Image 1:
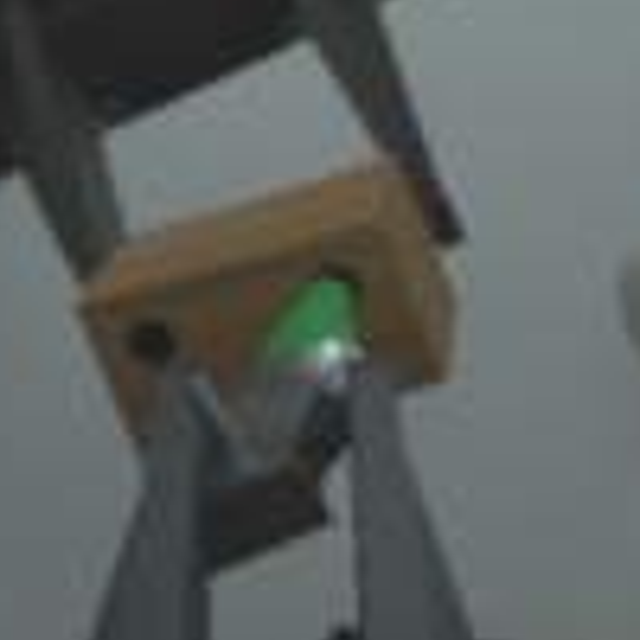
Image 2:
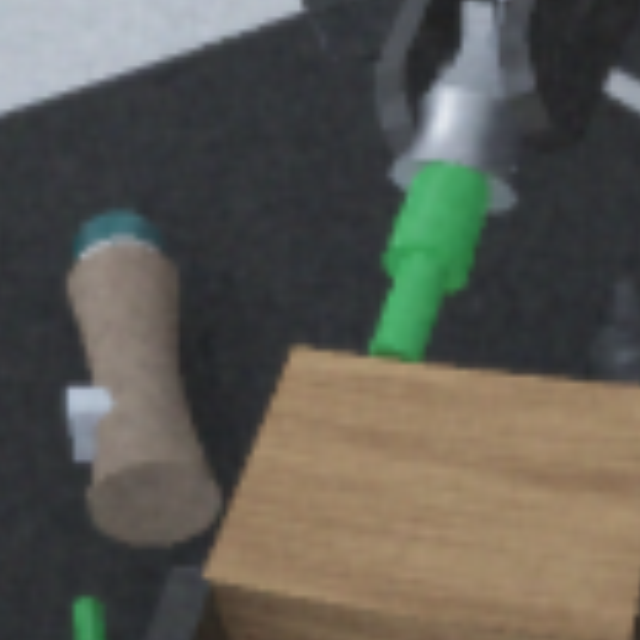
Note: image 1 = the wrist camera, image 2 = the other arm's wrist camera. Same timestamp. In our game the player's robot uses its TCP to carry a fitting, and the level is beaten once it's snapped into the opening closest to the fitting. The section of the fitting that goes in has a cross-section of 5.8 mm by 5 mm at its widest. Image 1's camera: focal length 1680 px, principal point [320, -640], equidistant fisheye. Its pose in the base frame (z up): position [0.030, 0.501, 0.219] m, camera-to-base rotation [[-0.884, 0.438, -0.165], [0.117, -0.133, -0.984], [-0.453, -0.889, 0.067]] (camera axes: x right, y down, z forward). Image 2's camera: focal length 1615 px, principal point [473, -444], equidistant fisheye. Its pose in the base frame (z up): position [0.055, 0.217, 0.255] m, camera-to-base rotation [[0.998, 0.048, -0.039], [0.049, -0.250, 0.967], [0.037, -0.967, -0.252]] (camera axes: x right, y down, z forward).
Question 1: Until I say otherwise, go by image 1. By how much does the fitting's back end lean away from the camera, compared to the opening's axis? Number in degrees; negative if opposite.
1
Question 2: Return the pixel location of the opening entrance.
[334, 288]
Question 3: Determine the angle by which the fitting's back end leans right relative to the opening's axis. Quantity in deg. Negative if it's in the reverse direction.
0
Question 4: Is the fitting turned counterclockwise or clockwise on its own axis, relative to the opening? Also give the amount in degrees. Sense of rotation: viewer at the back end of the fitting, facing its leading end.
Hard to tell from this view: somewhere between 2° clockwise and 26° counterclockwise. A closer look or another angle would help.
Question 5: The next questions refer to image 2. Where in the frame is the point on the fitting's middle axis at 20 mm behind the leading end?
[441, 219]
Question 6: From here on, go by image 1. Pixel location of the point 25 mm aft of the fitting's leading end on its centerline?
[299, 388]
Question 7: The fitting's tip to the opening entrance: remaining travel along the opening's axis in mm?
4.1 mm
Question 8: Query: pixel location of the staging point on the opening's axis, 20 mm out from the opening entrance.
[313, 352]
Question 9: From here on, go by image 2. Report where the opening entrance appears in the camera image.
[381, 395]
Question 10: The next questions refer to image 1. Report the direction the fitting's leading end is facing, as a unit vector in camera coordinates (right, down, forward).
[0.12, 0.21, 0.97]
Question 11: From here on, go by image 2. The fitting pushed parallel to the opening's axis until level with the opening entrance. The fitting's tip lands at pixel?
[382, 394]
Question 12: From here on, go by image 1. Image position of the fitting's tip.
[329, 300]
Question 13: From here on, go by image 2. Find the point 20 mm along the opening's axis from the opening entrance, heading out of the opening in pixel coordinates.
[430, 246]
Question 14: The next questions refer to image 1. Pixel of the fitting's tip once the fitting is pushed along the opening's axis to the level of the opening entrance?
[334, 288]
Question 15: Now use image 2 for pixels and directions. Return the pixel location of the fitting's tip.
[392, 362]
